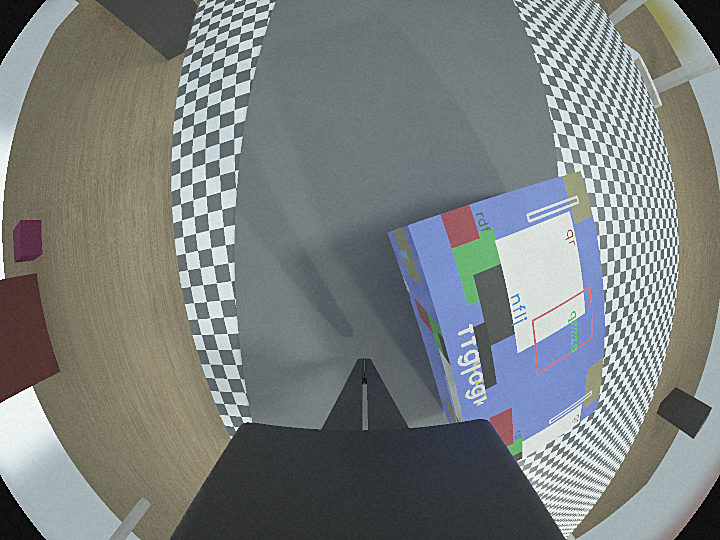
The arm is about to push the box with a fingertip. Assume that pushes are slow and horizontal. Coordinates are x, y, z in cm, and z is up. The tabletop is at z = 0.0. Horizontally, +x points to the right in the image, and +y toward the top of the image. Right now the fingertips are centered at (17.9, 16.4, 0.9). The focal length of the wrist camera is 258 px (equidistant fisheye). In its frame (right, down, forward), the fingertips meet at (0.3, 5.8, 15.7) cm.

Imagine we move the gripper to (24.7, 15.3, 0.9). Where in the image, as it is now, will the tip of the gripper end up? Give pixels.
(462, 371)

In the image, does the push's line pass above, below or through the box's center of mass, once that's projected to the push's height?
Below it

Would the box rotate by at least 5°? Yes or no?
Yes
